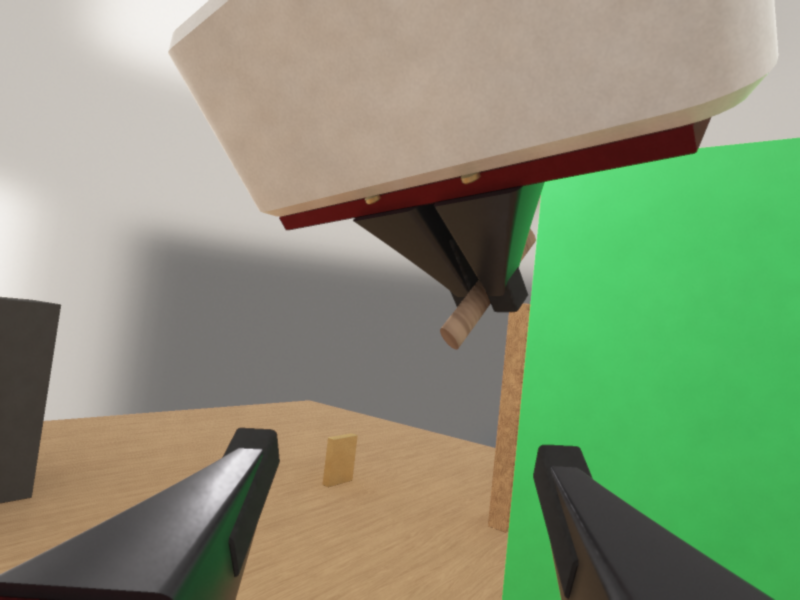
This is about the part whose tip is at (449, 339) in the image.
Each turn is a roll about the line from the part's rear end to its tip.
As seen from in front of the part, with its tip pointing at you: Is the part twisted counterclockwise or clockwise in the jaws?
Counterclockwise
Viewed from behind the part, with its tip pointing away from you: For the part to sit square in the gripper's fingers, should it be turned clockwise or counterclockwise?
Counterclockwise
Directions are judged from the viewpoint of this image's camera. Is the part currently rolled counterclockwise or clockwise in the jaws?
Counterclockwise
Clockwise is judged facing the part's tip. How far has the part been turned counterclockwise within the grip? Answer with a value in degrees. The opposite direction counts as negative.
15.9
